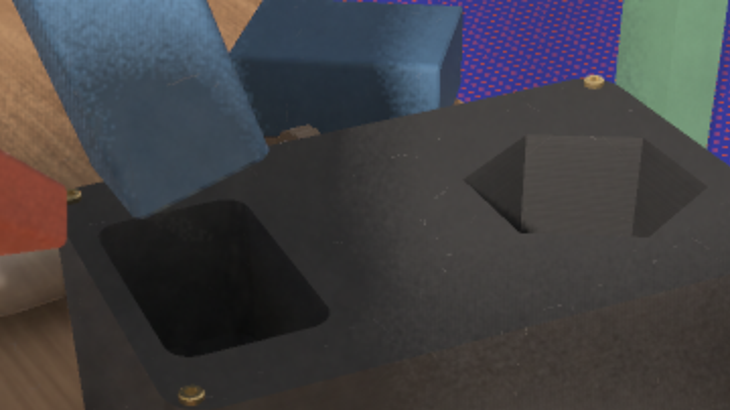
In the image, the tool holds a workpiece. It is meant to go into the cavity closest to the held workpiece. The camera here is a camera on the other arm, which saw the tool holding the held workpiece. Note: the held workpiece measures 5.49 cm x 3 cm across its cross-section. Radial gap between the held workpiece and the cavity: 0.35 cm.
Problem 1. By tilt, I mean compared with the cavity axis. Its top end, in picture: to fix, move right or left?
right
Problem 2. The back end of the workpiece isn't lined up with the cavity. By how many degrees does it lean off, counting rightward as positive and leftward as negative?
-19°
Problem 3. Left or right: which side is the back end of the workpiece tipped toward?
Left
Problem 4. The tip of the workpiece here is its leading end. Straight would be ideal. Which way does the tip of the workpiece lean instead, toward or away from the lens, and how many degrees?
Toward the lens, 10°
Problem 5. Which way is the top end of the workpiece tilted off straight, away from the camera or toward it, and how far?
Away from the camera, 10 degrees
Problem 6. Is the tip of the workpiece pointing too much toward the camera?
Yes
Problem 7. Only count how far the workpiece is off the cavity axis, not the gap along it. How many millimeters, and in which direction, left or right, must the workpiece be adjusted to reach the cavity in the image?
5 mm, right
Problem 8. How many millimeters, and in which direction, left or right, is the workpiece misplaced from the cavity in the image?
5 mm, left
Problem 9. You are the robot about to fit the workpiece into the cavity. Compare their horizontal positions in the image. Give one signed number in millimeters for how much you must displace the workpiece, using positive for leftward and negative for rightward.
-5 mm
